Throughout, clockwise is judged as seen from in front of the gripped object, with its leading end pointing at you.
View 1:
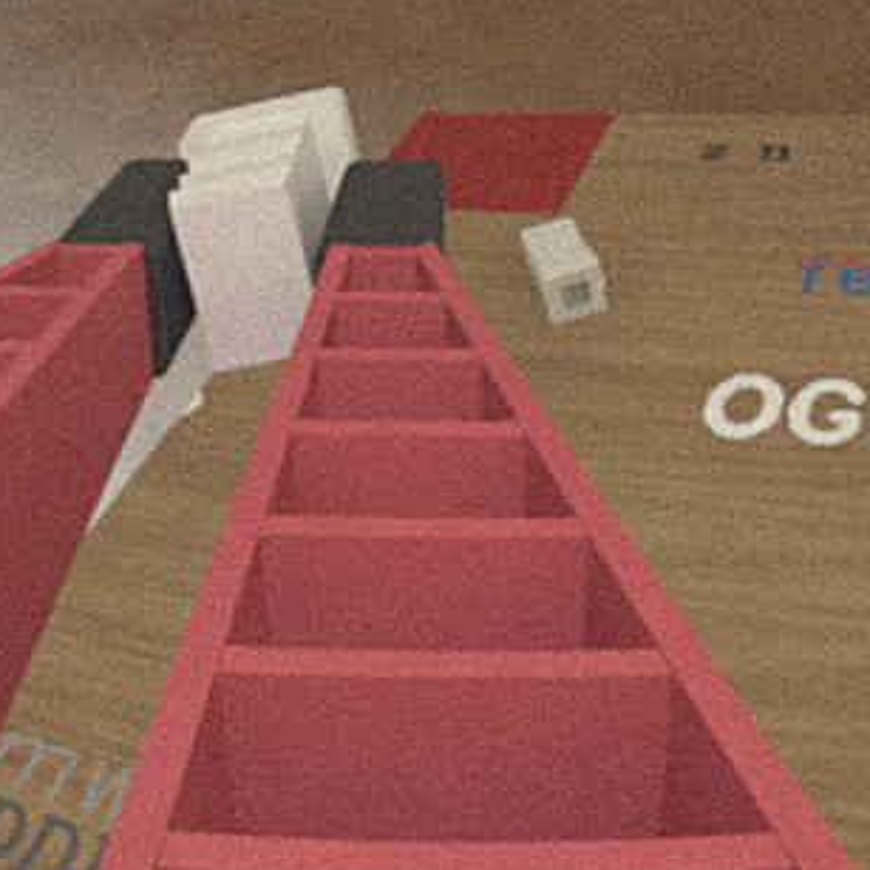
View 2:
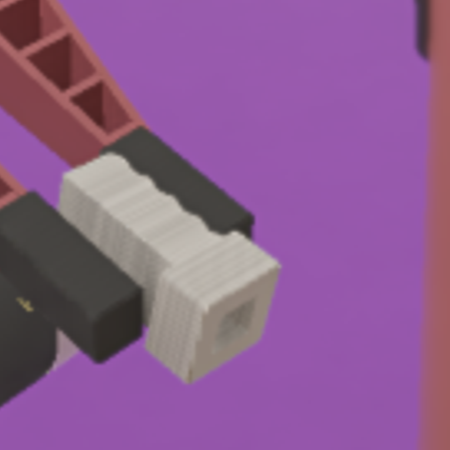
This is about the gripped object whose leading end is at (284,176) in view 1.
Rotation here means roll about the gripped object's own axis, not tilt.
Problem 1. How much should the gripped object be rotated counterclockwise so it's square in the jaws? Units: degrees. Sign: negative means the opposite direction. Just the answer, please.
12
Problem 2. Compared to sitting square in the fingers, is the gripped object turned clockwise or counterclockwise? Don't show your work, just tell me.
clockwise
